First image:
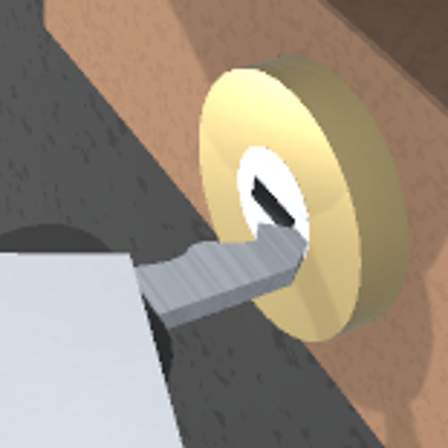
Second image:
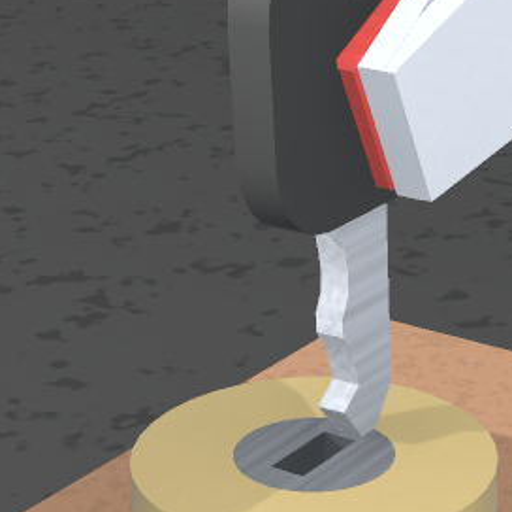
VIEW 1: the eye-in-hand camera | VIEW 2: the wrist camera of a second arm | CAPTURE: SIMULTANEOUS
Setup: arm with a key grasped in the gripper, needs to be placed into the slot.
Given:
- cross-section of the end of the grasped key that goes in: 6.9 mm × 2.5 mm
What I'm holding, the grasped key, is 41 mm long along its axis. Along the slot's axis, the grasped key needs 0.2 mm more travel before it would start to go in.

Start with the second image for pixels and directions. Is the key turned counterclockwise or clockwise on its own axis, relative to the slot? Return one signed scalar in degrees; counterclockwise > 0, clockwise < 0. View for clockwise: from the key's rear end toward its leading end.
0
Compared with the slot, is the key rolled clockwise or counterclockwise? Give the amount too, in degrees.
0°
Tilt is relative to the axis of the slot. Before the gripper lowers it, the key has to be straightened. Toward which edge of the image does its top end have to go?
Right
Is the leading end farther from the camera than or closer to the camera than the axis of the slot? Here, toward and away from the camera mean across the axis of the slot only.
farther
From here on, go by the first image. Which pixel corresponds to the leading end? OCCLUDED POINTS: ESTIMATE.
[299, 244]
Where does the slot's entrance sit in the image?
[272, 207]
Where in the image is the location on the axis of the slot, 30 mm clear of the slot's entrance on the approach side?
[1, 301]
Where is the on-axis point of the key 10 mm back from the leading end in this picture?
[214, 273]
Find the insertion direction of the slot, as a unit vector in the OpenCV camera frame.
[0.91, -0.31, 0.28]
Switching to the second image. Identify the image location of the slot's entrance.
[314, 453]
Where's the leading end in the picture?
[355, 428]
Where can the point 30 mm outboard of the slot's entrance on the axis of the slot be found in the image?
[308, 81]
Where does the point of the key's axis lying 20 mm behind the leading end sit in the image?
[347, 191]
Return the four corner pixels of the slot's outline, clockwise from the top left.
[270, 466], [324, 431], [356, 440], [303, 477]
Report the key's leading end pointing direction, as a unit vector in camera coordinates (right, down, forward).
[0.04, 0.90, 0.44]
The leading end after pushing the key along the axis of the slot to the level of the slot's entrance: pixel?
[355, 430]
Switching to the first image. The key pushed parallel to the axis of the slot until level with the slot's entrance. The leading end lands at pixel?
[300, 243]
